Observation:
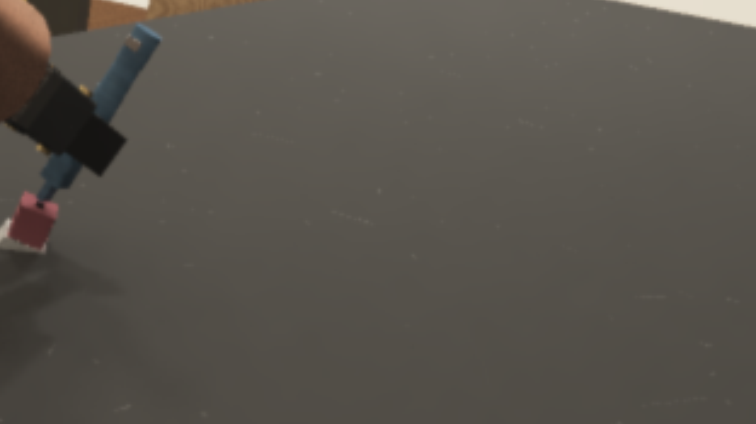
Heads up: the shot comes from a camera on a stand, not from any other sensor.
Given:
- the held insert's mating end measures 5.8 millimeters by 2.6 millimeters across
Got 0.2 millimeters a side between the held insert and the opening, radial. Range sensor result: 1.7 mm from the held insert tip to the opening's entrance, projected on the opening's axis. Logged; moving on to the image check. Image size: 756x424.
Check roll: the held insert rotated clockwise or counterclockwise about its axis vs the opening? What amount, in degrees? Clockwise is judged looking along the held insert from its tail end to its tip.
Unclear from this view: probably between 45° clockwise and 17° counterclockwise. I'd look again from closer, or from another side.

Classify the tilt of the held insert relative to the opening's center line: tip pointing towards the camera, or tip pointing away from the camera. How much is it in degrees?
2° towards

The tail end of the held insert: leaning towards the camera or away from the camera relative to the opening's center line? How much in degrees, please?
2° away

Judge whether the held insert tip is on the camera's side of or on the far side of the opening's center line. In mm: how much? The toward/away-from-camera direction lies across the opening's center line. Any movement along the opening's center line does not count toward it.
Hard to tell from this view: somewhere between 2.0 mm to the camera's side and 9.0 mm to the far side. A closer look or another angle would help.

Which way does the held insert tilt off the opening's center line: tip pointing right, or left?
Left

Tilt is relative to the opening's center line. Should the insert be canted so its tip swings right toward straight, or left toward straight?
Right

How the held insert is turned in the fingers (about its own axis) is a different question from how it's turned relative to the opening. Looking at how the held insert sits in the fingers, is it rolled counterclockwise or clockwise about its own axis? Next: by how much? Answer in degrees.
Unclear from this view: somewhere between 2° counterclockwise and 64° counterclockwise. I'd look again from closer, or from another side.

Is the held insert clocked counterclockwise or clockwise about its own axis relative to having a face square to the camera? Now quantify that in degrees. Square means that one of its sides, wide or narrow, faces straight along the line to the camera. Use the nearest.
Hard to tell from this view: somewhere between 56° clockwise and 6° counterclockwise. A closer look or another angle would help.

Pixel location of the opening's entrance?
(40, 205)

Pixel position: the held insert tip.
(42, 200)

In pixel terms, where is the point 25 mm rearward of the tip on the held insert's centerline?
(83, 134)

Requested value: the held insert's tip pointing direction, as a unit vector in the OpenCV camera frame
[-0.53, 0.84, 0.09]

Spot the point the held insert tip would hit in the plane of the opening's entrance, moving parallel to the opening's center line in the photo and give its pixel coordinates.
(40, 205)

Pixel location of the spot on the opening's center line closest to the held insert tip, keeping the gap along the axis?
(42, 200)

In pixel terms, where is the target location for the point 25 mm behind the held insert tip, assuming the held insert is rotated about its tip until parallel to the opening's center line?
(74, 130)
